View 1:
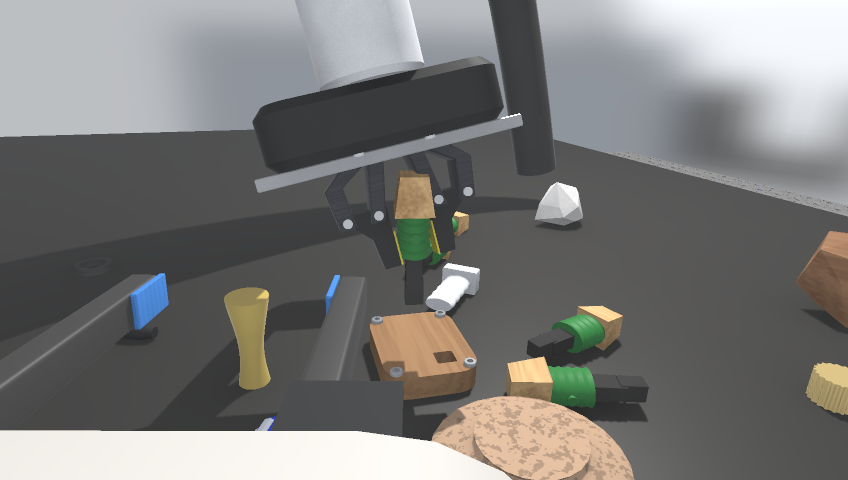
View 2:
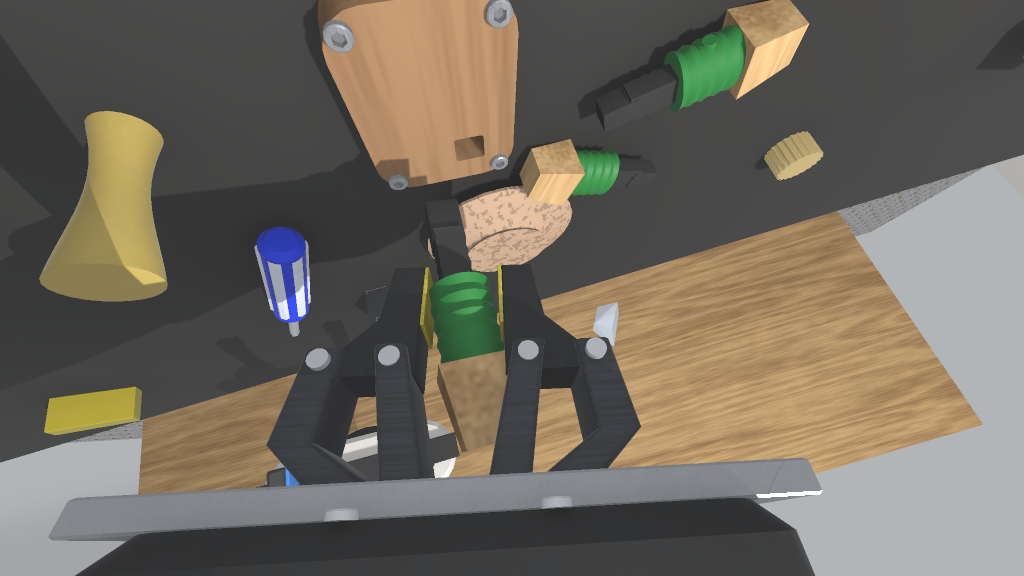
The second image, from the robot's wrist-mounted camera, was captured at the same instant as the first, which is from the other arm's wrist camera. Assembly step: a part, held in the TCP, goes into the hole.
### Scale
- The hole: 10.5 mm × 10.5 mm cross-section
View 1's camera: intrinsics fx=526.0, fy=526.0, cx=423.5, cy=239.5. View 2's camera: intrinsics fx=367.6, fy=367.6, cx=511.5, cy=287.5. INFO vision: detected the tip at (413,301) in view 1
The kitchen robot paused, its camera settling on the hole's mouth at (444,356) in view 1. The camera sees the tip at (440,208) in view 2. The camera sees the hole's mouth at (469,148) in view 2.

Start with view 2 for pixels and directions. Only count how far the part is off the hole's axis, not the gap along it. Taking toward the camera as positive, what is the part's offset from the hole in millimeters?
11.2 mm
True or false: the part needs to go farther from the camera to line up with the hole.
True
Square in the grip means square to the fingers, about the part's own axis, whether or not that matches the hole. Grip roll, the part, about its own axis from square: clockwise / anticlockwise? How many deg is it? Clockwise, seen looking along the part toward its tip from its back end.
10.0° clockwise
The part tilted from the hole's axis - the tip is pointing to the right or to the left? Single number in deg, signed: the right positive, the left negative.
1.1
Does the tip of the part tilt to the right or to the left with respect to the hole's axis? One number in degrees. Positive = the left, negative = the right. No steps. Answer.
-1.1
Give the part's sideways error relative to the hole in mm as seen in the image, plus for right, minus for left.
-14.3 mm
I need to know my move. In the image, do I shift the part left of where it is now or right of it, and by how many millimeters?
Right of it, 14.3 mm
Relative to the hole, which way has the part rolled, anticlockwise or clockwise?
clockwise
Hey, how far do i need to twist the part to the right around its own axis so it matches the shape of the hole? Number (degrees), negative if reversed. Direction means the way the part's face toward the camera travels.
-10.1
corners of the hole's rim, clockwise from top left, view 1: (432,352), (451,350), (457,361), (438,363)
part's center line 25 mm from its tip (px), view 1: (413,255)
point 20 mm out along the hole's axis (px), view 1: (446,323)
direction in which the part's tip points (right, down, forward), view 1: [-0.01, 0.94, 0.33]
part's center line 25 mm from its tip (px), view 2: (457,283)
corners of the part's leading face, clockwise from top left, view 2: (425,201), (456,198), (454,215), (425,218)
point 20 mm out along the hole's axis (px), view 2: (483,194)
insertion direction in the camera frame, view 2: [-0.27, -0.90, 0.34]
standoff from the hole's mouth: 29.1 mm
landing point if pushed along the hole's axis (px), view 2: (422,134)
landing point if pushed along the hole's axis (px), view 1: (412,349)
